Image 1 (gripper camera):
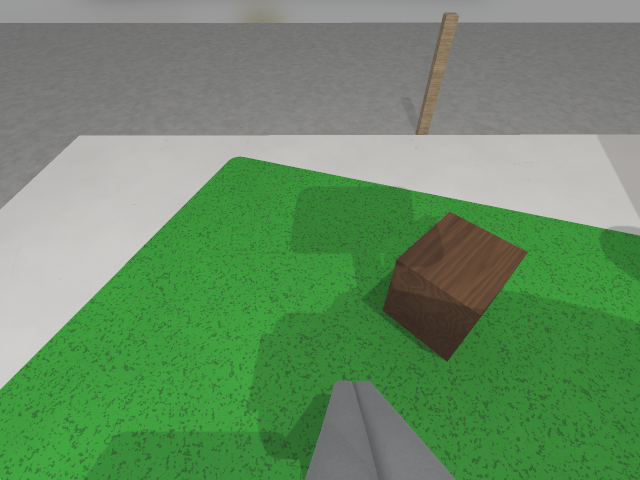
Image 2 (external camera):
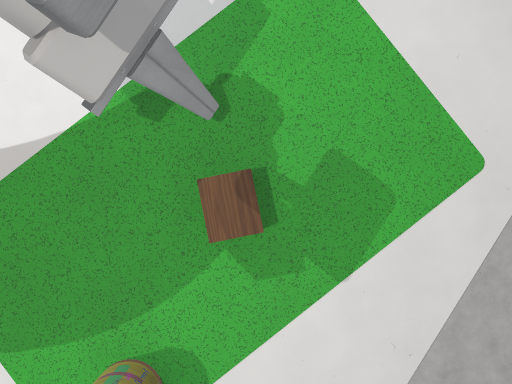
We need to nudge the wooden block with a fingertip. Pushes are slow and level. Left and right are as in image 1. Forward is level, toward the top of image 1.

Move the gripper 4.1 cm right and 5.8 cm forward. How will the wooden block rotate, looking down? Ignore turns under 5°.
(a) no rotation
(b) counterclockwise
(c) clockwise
c

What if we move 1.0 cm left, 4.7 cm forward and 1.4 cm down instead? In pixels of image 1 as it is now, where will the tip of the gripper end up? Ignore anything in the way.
[324, 302]
